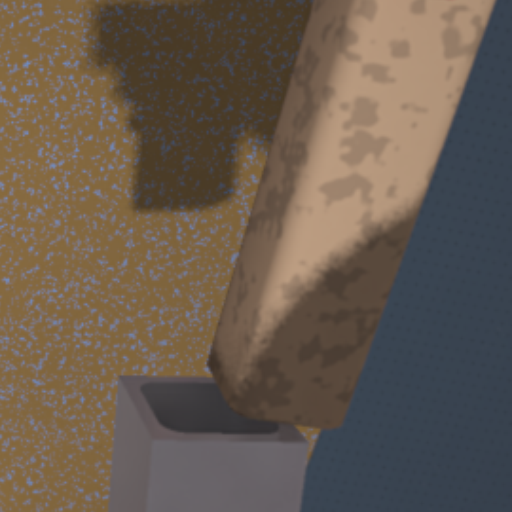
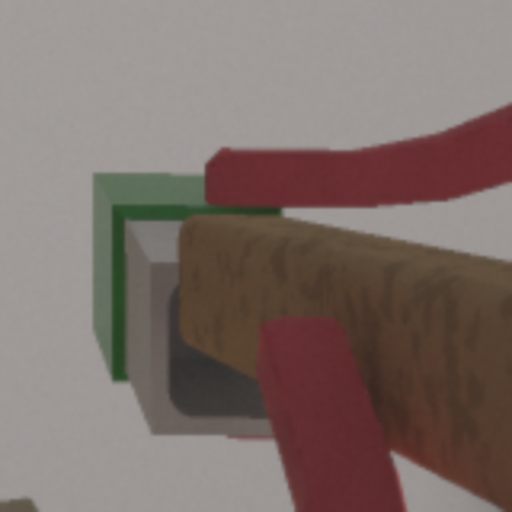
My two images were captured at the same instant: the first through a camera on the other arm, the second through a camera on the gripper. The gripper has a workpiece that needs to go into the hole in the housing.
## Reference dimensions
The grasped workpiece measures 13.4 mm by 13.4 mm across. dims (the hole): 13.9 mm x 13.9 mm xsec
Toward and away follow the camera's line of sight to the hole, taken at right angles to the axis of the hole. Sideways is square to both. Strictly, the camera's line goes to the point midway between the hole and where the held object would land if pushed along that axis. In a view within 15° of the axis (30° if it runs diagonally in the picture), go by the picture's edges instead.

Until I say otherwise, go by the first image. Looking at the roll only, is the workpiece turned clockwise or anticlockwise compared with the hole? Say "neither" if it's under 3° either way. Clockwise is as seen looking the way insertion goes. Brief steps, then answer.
Across its tip, its midline runs from (220, 389) to (320, 403)
Matched to the hole, that would run from (221, 389) to (319, 402)
So it's rolled about 1° clockwise
So: neither
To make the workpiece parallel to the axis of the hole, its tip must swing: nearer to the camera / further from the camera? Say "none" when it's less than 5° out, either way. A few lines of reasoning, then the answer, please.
If it were straight, the workpiece would be seen about 67° from end-on
It's seen about 64° from end-on
Its rear end leans 67 - 64 = 3° nearer to the camera, so its tip points further from the camera
So: none
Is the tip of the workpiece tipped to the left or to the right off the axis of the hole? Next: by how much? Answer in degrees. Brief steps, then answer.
Tip at (270, 396)
30 mm back along its center line: (346, 162)
If it were straight, that would be at (300, 152)
The difference has a component of 46.7 px to the right
At about 9.9 px/mm, that's 46.7 / 9.9 = 4.7 mm
Its rear end leans asin(4.7 / 30) = 9° that way, so its tip points to the left
So: Left, 9°
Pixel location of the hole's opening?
(206, 406)
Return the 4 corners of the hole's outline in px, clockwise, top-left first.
(135, 381), (245, 383), (286, 434), (164, 432)
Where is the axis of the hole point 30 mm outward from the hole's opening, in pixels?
(231, 165)
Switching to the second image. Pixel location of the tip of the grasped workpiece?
(239, 281)
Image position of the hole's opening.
(234, 349)
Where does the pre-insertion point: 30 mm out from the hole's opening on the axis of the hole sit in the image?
(296, 442)
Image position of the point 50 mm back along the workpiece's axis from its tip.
(428, 346)
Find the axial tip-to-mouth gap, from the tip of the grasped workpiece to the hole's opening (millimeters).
1.7 mm
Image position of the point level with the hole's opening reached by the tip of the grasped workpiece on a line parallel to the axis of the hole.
(236, 277)
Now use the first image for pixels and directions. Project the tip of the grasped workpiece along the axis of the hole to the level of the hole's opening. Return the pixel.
(268, 408)
